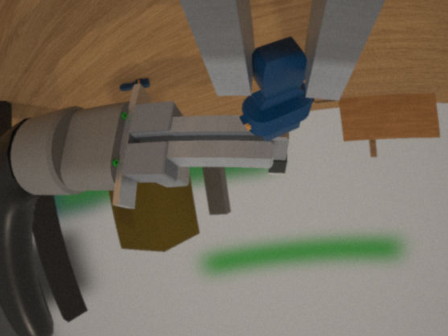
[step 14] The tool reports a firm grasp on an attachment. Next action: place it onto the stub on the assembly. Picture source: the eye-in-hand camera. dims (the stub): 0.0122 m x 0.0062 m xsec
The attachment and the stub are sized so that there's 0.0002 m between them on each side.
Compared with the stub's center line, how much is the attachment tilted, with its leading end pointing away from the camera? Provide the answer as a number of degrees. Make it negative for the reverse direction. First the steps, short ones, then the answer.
If it were straight, the attachment would be seen about 25° from end-on
It's seen about 25° from end-on
Its tail end leans 25 - 25 = 0°
=> 0

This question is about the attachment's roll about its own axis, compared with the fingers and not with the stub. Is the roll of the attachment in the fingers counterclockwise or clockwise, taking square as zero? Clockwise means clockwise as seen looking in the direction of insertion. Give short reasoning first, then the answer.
Across its leading end, its midline runs from (260, 131) to (293, 117)
Square in the fingers, that would run from (258, 123) to (296, 125)
So it's rolled about 29° counterclockwise
=> Counterclockwise

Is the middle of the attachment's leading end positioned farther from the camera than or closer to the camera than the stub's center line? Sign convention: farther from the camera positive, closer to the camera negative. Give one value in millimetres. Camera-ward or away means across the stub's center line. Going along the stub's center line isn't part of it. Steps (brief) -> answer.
Leading end at (277, 124), stub at (278, 134)
Gap along the axis ≈ 21.4 mm
Pushed straight on, it lands at (276, 139)
Its miss has a component of 5.1 px closer to the camera
Scale that way ≈ 1.56 px/mm
Offset = 5.1 / 1.56 = 3.3 mm
=> -3.3

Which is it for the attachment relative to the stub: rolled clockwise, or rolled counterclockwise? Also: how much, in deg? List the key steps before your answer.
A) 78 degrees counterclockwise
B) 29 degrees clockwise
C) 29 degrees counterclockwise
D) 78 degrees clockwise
Across its leading end, its midline runs from (260, 131) to (293, 117)
Matched to the stub, that would run from (258, 123) to (296, 125)
So it's rolled about 29° counterclockwise
=> C

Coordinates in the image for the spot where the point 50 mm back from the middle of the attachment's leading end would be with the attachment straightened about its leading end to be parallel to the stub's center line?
(279, 62)
